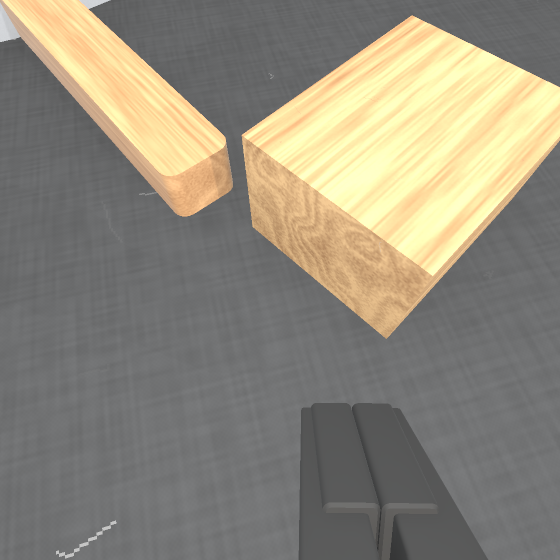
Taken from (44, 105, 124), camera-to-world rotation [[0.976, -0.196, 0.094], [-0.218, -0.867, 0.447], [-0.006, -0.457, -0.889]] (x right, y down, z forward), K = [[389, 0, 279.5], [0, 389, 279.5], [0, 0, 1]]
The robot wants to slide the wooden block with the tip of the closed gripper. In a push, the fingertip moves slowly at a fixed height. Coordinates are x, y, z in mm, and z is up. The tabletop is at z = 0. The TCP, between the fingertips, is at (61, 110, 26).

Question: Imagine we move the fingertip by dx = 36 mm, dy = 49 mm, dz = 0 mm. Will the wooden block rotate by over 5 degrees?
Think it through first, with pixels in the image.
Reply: The push goes from (349, 439) to (414, 238).
In the image, it goes mostly up.
The center of mass is at (399, 172). Projected to the push's height, it's at (402, 165).
The push's line passes right of the center of mass.
Pushing up, right of the center of mass, turns it counterclockwise.
Answer: Yes
